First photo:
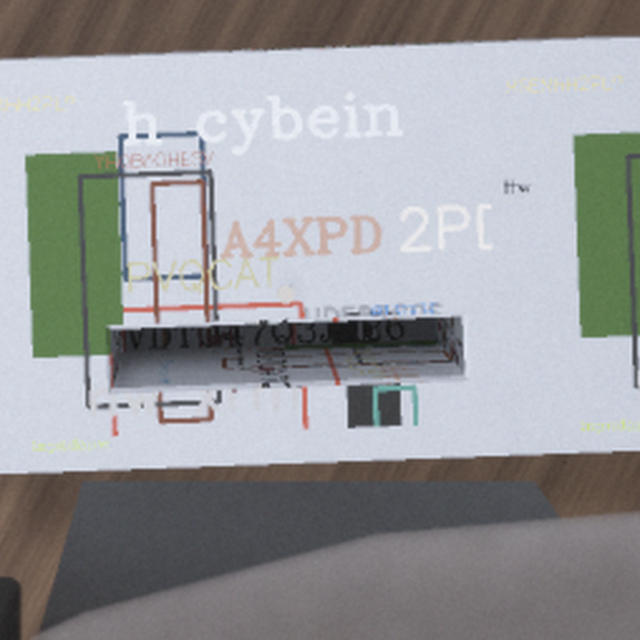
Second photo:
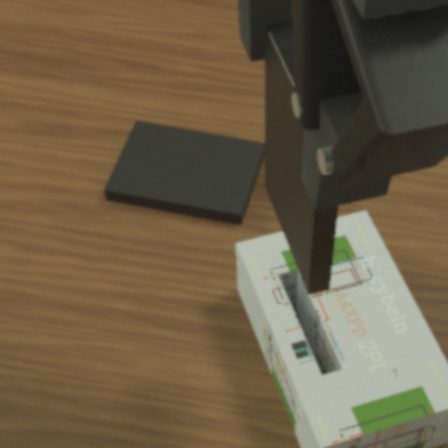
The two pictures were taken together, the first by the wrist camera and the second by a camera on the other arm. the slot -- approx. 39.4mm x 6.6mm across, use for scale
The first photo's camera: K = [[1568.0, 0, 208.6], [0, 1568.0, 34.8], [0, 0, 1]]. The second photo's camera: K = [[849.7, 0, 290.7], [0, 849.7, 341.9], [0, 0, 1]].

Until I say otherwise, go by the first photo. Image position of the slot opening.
[287, 353]
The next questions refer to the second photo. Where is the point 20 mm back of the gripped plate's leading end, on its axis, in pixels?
[298, 184]
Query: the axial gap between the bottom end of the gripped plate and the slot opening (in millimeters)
40.5
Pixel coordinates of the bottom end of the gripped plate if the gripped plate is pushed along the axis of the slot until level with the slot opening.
[291, 323]
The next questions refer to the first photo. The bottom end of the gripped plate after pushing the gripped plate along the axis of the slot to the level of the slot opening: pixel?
[285, 403]
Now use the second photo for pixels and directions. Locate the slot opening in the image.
[309, 319]
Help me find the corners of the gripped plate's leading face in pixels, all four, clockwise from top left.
[265, 188], [285, 184], [329, 289], [308, 295]
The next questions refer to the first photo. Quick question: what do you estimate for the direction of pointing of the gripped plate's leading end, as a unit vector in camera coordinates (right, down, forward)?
[0.00, 0.00, 1.00]
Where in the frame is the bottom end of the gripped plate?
[308, 514]
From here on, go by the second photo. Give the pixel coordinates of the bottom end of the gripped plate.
[296, 237]
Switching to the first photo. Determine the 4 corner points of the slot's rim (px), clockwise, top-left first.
[110, 330], [463, 317], [465, 376], [112, 389]
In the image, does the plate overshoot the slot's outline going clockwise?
Yes.
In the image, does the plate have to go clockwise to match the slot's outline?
No.
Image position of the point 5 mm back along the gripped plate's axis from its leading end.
[311, 533]
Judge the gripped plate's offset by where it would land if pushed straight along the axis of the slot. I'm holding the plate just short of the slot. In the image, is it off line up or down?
down
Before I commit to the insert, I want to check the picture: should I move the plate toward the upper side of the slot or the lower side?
Move it toward the upper side in the picture.
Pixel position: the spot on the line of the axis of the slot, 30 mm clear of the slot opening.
[304, 419]
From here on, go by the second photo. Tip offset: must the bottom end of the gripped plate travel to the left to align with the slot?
no
